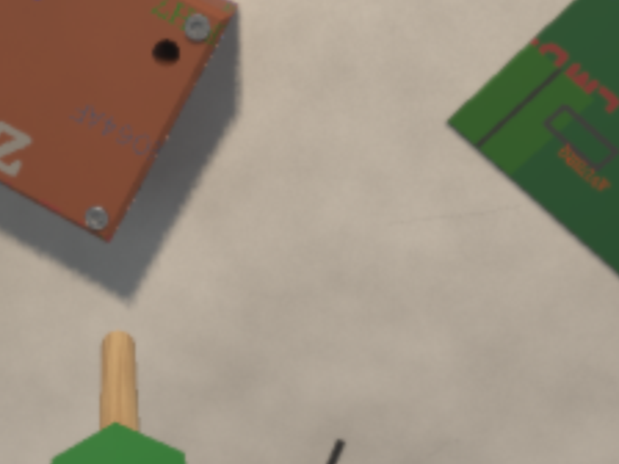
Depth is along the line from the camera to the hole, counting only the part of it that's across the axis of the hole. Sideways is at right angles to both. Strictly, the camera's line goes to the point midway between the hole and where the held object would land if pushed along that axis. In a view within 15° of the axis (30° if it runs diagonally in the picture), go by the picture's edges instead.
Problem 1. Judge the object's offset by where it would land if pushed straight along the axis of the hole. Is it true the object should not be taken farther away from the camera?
Yes
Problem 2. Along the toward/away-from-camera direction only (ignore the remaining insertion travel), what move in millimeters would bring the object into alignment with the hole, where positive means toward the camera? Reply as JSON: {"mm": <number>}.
{"mm": 35.9}
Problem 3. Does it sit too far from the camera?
Yes.
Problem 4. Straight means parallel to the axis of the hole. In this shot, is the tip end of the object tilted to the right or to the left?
It's tilted to the left.
